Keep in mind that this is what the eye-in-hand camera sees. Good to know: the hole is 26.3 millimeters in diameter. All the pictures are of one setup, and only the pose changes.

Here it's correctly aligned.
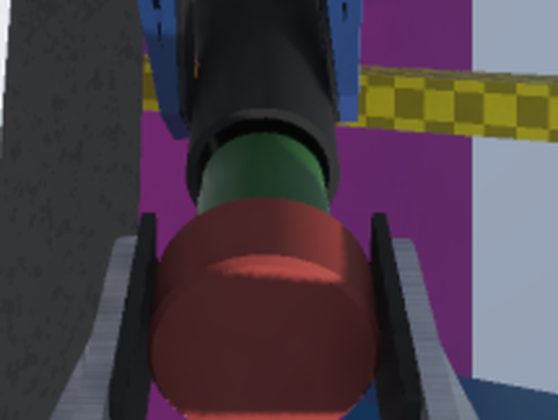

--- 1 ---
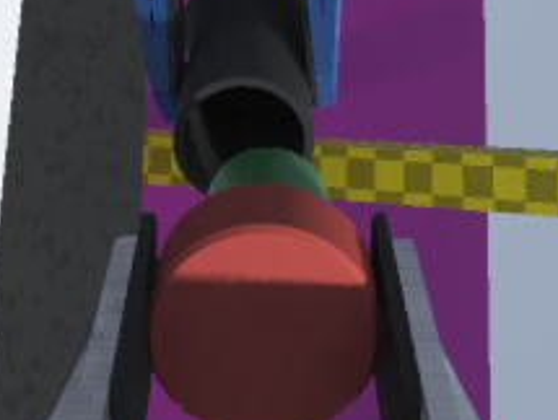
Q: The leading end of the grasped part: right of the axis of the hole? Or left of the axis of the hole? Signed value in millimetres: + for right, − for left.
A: +5.3
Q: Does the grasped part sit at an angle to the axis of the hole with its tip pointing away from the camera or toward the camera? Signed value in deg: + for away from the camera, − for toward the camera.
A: +5
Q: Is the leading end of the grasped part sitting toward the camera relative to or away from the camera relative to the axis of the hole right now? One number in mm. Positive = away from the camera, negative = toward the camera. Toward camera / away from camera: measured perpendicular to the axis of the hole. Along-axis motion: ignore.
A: +2.3
